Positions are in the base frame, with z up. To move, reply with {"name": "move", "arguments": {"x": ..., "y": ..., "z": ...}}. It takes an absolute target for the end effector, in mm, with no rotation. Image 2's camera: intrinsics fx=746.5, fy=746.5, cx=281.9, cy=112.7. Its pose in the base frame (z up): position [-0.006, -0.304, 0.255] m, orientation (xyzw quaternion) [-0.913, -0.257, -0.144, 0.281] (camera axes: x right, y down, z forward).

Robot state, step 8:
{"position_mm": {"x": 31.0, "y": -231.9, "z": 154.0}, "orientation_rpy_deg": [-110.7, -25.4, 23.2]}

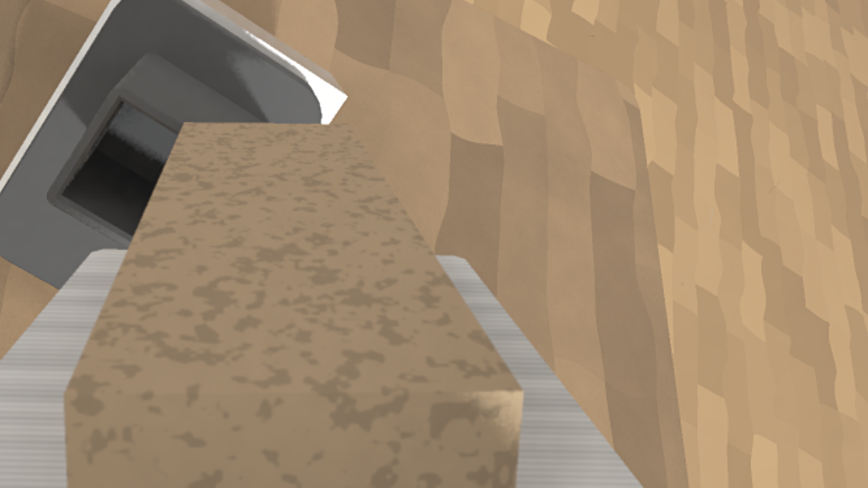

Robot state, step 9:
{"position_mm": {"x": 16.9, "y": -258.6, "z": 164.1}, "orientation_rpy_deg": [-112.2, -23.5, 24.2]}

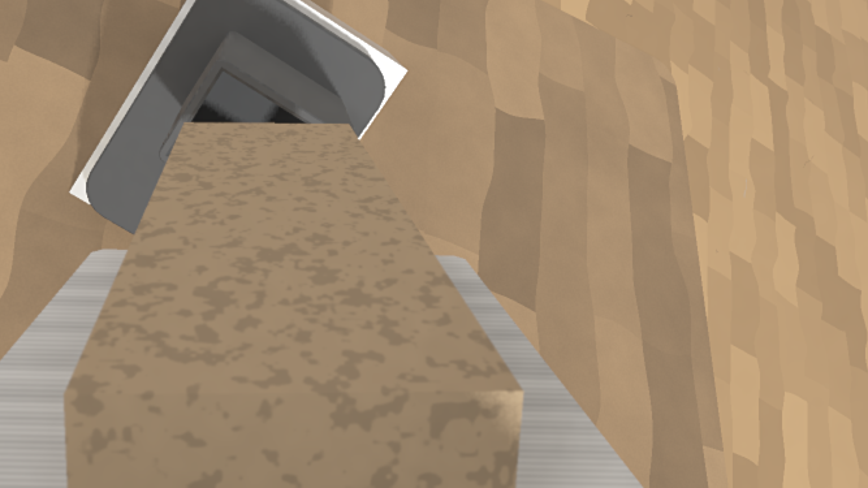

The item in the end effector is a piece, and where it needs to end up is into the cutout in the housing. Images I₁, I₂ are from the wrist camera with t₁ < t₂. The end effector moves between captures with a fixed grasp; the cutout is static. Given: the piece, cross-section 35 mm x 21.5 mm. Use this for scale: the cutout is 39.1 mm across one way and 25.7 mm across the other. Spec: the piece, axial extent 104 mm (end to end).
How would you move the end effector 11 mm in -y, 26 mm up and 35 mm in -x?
{"name": "move", "arguments": {"x": -18.1, "y": -269.6, "z": 190.1}}

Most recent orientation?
[-112.2, -23.5, 24.2]
